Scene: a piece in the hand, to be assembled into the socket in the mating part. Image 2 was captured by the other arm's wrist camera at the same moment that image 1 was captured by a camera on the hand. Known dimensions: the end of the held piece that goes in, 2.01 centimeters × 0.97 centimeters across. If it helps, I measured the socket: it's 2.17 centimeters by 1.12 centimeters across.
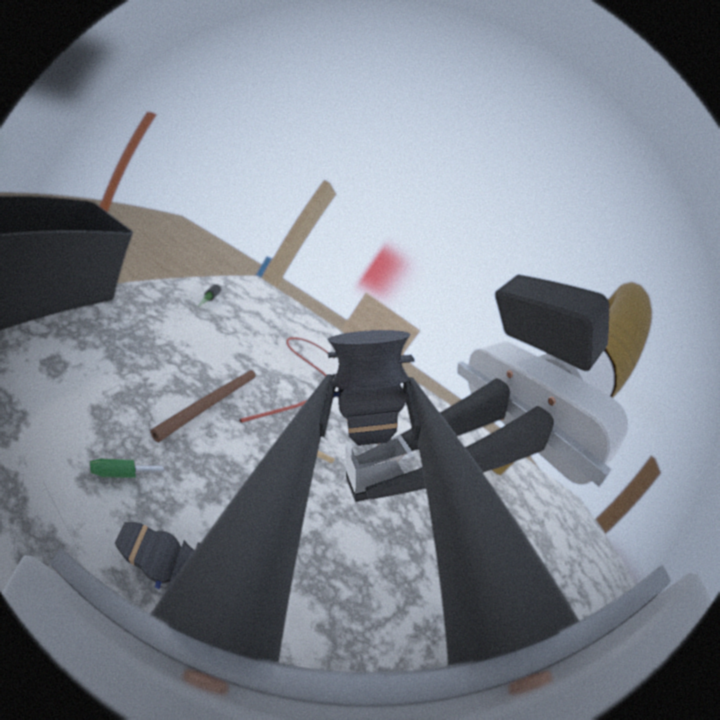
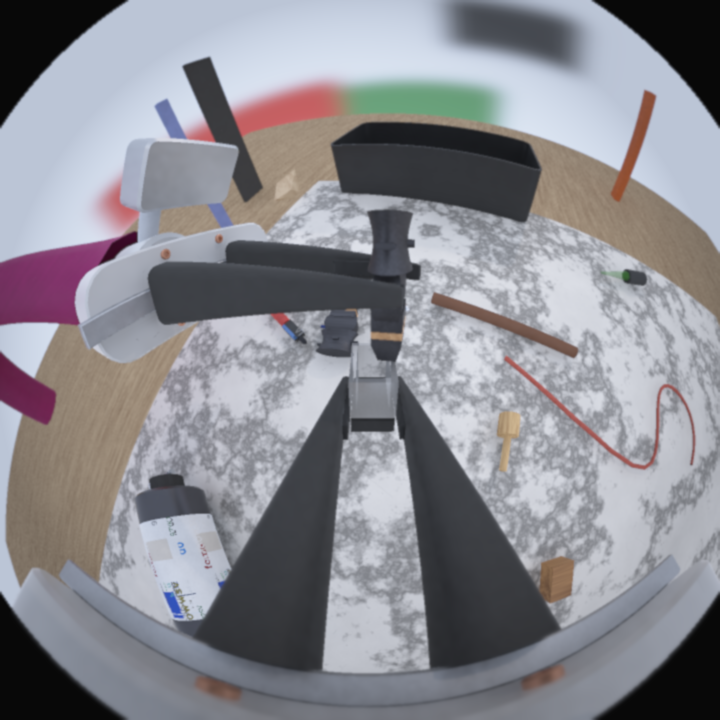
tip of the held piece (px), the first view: [371, 439]
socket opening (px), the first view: [379, 450]
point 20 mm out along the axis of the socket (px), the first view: [382, 412]
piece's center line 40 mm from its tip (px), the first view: [370, 355]
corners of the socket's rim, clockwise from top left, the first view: [351, 447], [397, 438], [408, 453], [359, 464]
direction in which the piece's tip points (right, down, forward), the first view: [0.04, 0.91, 0.41]
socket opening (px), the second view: [372, 360]
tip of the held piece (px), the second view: [388, 352]
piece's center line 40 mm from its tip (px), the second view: [390, 235]
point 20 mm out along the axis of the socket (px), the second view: [373, 306]
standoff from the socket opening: 2 mm
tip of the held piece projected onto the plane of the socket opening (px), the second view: [388, 357]
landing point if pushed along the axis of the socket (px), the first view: [371, 443]

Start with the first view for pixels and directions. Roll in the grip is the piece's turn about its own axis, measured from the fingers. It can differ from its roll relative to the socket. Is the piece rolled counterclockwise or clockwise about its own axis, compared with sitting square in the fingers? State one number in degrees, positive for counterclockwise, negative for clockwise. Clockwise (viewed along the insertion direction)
8.5

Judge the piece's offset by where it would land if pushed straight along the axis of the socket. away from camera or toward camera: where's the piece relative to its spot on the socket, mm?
away from camera, 5 mm

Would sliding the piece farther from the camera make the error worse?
Yes

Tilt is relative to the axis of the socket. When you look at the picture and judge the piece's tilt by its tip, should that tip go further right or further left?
The tip should go further left.

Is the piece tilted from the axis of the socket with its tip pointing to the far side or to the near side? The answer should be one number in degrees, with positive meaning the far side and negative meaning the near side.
1.6

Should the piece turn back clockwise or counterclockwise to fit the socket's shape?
counterclockwise

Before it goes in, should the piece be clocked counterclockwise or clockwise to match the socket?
counterclockwise
